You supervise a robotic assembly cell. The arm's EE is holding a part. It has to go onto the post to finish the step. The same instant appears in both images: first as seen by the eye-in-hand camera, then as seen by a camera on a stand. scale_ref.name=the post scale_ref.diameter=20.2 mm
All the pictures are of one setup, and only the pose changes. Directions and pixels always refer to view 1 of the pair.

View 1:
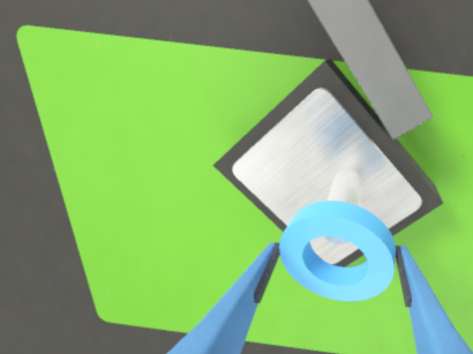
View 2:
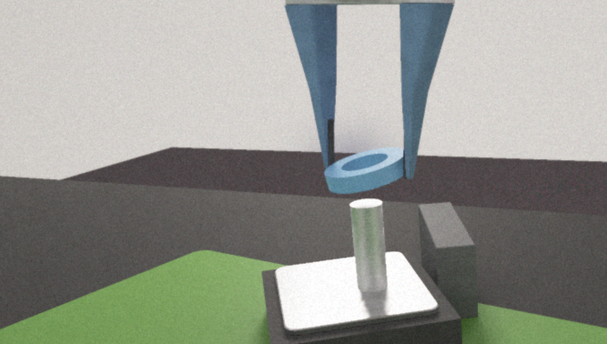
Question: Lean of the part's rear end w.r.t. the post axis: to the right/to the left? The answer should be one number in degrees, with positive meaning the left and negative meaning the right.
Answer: 6.1
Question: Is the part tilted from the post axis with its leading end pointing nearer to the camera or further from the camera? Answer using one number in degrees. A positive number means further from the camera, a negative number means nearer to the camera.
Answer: -9.0
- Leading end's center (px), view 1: x=340, y=244
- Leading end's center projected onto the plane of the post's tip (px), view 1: x=343, y=225

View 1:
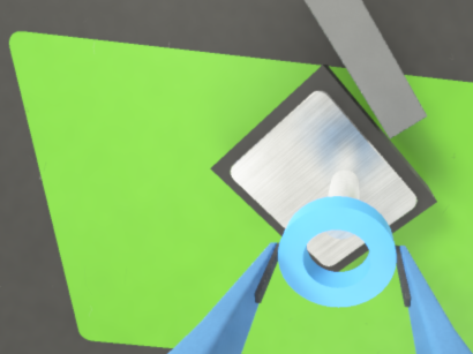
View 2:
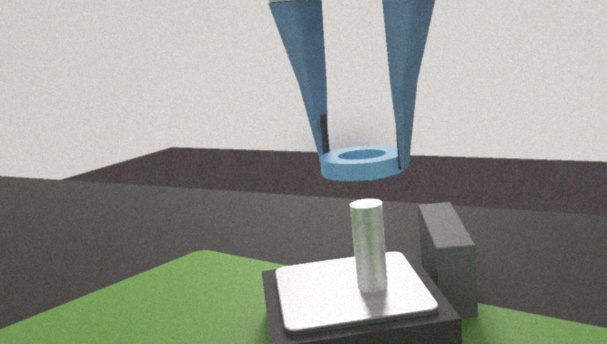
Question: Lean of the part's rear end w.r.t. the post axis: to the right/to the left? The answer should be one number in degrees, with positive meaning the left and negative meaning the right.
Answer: 0.0
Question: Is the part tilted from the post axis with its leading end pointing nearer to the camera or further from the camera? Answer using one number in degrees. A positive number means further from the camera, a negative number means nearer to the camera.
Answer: 0.0
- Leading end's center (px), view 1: x=338, y=245
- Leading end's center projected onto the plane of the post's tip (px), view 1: x=340, y=222

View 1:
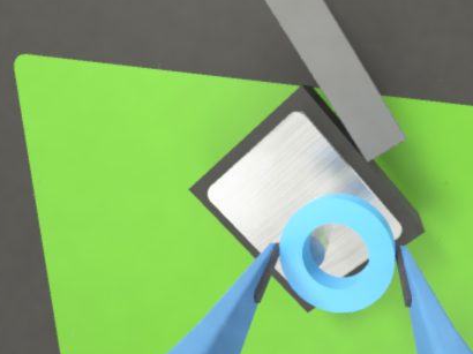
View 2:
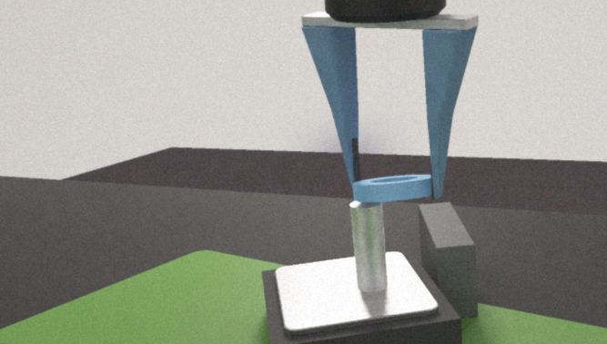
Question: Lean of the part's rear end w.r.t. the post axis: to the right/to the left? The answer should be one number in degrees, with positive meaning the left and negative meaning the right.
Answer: 7.6
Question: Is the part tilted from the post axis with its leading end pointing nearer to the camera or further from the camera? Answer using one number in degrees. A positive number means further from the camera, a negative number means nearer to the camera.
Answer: 5.0
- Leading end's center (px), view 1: x=340, y=247
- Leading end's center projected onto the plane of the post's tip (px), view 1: x=341, y=242

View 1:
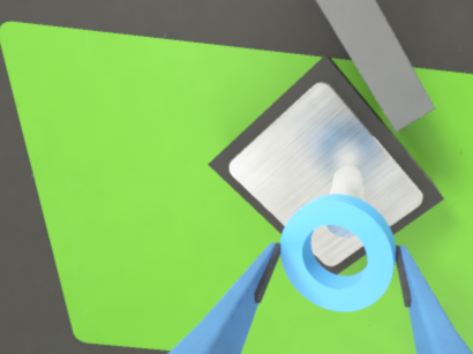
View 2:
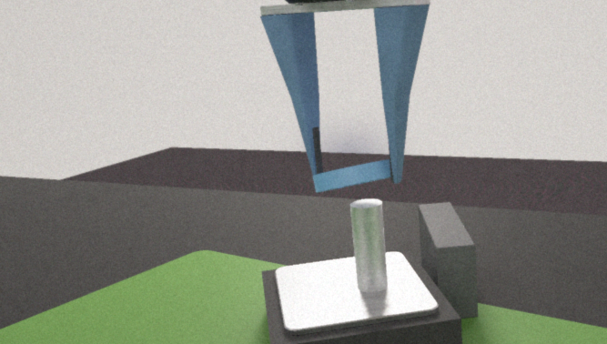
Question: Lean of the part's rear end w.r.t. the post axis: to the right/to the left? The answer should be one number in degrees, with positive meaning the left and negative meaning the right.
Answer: 14.1
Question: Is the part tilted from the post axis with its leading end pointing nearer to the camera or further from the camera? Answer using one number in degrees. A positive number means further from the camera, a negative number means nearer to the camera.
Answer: 7.1
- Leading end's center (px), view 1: x=340, y=246
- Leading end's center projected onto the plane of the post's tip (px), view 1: x=342, y=230

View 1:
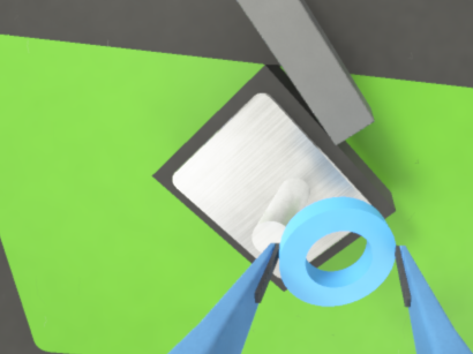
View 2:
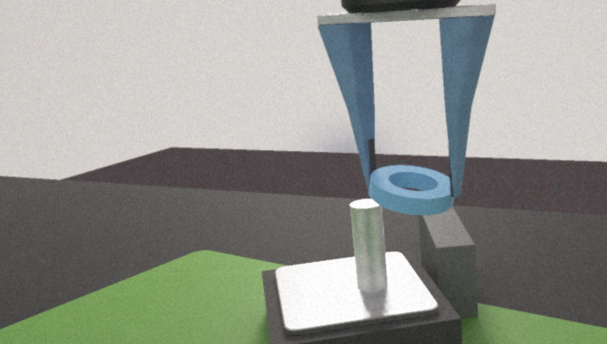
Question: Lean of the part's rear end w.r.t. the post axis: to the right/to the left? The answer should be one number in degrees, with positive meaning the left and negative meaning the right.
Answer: -13.2
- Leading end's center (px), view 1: x=336, y=245
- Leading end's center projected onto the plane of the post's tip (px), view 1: x=336, y=238
